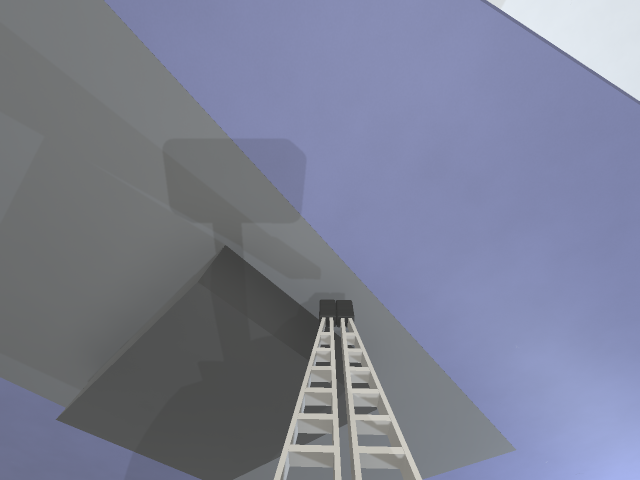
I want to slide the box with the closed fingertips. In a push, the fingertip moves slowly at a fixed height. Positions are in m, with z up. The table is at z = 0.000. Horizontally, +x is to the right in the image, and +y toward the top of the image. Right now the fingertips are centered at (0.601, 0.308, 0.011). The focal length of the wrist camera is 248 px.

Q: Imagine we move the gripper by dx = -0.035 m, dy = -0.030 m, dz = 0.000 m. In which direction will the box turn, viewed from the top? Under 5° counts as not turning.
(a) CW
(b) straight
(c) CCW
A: b
